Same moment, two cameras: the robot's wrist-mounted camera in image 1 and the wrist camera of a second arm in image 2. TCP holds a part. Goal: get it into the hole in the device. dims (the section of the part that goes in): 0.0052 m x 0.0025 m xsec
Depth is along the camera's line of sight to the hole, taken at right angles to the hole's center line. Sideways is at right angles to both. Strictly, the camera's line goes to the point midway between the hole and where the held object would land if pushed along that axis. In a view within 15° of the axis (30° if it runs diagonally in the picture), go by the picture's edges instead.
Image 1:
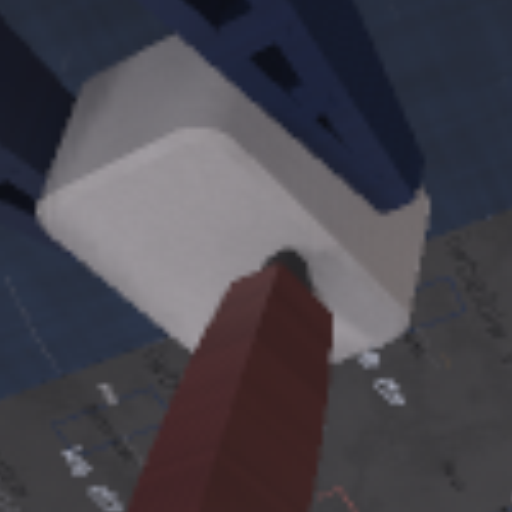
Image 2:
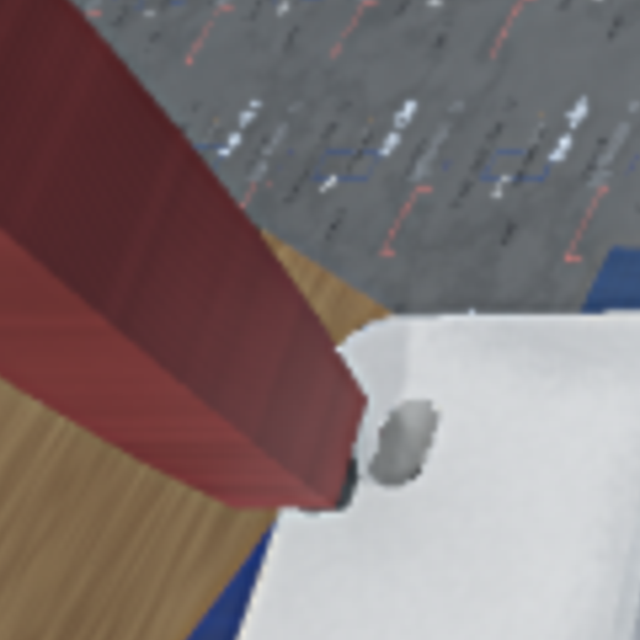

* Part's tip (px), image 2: (343, 490)
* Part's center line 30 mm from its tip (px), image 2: (20, 193)
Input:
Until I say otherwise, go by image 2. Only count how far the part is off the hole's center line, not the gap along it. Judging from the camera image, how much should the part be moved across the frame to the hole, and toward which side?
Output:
4.1 mm toward the right
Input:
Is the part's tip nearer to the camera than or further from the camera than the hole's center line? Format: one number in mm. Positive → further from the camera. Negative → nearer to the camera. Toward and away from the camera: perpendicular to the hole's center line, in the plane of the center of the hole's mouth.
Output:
-0.2
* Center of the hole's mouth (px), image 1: (298, 290)
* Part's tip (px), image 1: (294, 258)
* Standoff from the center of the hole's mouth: 0.2 mm
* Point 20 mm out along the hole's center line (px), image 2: (226, 251)
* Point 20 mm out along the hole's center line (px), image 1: (256, 463)
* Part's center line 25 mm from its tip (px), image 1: (231, 478)
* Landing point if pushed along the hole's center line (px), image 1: (295, 257)
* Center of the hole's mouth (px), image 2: (404, 442)
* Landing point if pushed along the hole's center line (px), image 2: (345, 492)
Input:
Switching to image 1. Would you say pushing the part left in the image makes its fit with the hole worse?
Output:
Yes
